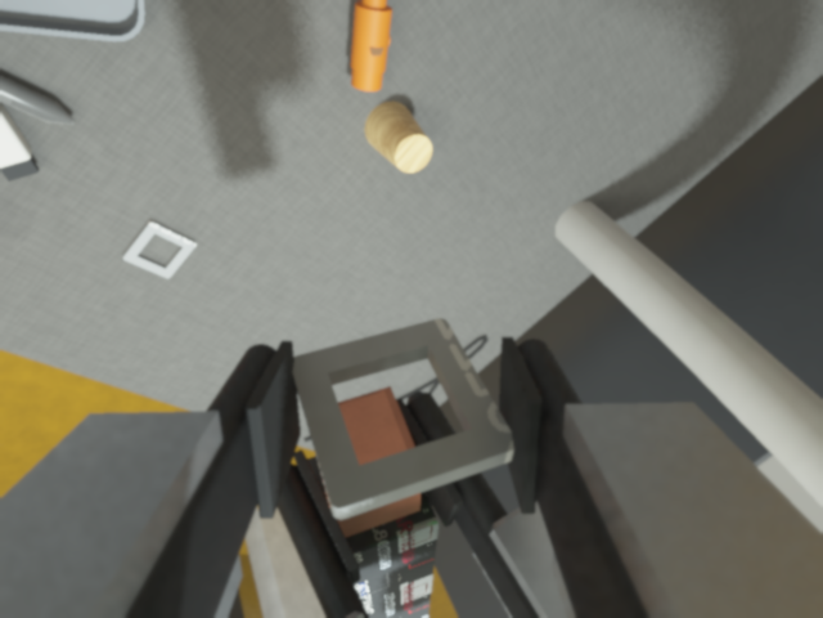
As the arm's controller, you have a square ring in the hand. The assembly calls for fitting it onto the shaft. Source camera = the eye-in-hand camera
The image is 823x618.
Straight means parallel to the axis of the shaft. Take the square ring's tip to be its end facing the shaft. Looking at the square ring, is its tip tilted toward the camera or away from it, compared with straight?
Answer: toward
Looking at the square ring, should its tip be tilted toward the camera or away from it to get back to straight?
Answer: away
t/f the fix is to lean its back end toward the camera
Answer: true
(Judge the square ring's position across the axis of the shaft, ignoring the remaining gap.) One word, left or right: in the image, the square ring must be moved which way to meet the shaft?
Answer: left
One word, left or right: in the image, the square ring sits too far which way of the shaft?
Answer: right
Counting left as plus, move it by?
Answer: 7.4 mm
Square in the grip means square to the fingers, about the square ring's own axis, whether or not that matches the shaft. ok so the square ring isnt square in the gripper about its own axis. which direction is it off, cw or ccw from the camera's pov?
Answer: ccw
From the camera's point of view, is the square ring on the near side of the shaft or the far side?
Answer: The near side.
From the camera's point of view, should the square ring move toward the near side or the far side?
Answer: Toward the far side.
